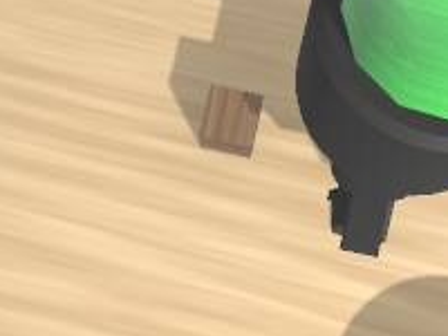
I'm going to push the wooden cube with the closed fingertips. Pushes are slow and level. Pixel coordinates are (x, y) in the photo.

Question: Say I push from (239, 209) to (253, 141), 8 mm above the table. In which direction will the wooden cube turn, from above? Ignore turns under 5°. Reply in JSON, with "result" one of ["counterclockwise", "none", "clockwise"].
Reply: {"result": "counterclockwise"}

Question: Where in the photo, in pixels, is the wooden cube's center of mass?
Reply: (231, 122)

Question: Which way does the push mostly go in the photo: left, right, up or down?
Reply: up
